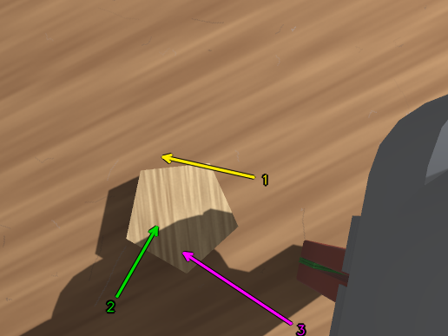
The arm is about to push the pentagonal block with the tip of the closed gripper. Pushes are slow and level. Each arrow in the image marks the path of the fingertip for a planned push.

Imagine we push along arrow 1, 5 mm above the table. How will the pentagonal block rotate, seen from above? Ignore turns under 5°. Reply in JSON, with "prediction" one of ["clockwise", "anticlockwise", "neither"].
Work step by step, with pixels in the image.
The push goes from [253, 177] to [163, 157].
In the image, it goes mostly left.
The center of mass is at [179, 213].
The push's line passes above the center of mass.
Pushing left, above the center of mass, turns it counterclockwise.
Answer: {"prediction": "anticlockwise"}
